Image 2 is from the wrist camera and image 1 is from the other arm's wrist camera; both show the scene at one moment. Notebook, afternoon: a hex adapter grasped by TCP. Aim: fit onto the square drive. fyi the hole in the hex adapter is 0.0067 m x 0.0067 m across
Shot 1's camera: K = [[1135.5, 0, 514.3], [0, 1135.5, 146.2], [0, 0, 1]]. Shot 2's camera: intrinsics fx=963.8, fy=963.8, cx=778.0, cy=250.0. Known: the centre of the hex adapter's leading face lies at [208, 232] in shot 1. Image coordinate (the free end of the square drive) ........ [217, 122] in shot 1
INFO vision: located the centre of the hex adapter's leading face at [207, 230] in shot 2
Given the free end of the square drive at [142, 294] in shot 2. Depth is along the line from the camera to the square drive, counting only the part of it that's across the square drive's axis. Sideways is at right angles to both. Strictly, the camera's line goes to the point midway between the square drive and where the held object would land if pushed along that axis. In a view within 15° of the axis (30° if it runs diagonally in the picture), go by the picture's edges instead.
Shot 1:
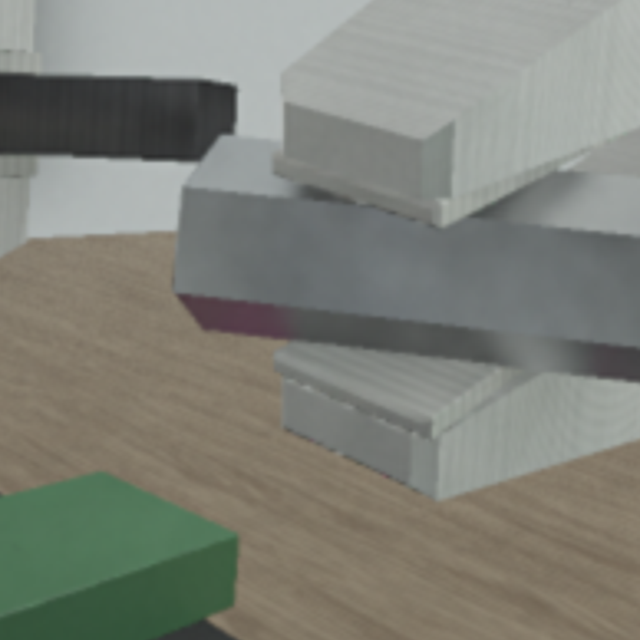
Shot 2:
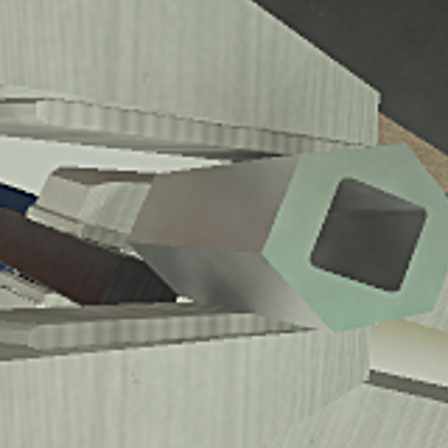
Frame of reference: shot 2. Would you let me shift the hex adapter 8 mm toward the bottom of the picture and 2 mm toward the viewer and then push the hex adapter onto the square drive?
No. Tilt the hex adapter's rear end 3° toward the bottom of the picture and 8° away from the viewer, pivoting on its leading end. Then make that move, and push it straight on.
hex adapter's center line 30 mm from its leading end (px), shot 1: [613, 277]
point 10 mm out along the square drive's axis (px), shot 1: [339, 127]
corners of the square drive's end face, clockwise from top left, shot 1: [198, 77], [238, 84], [234, 164], [194, 163]
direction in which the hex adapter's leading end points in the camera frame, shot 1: [-0.99, -0.10, 0.10]
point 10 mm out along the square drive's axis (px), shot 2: [178, 311]
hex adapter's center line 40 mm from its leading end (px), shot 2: [354, 235]
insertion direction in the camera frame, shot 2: [-0.76, -0.13, 0.63]
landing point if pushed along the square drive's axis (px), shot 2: [203, 228]
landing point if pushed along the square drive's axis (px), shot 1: [194, 231]
